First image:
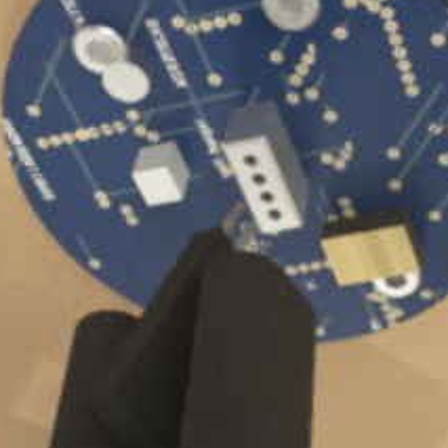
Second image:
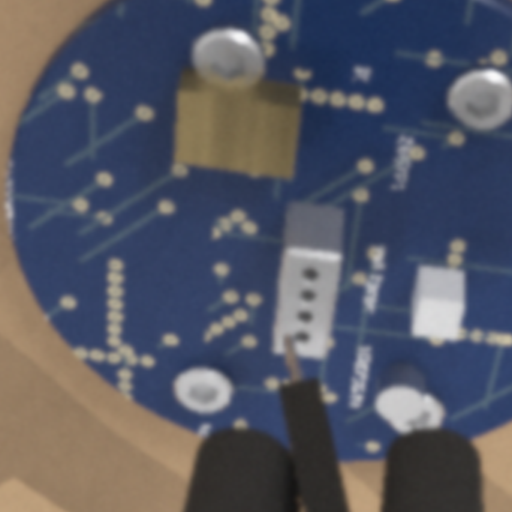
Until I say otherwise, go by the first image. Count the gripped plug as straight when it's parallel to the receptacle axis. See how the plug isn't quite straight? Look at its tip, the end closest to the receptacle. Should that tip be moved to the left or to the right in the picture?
Left

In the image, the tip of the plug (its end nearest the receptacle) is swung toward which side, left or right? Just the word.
right

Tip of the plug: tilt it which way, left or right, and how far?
13° to the left

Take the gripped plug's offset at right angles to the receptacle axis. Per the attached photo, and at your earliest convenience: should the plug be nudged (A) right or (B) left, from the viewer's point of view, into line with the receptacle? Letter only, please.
B

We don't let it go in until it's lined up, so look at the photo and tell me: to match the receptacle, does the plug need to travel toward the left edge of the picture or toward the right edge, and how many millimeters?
Toward the left edge, 1 mm

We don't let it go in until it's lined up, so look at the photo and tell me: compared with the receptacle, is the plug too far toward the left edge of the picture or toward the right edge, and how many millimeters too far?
Toward the right edge, 1 mm

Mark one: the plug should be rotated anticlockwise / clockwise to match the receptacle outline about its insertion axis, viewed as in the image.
clockwise

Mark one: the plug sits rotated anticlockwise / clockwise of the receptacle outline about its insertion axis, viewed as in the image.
anticlockwise
